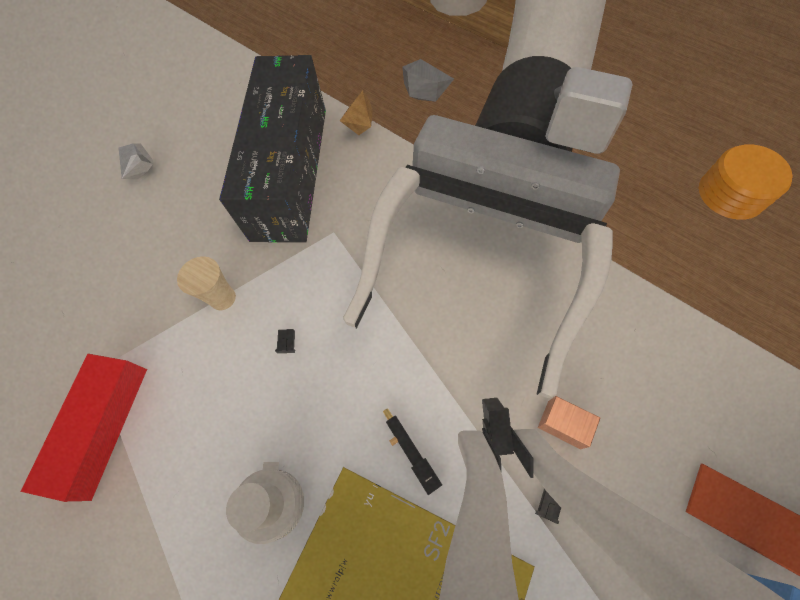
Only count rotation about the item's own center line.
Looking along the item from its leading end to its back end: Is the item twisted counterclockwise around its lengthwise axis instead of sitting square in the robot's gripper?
No
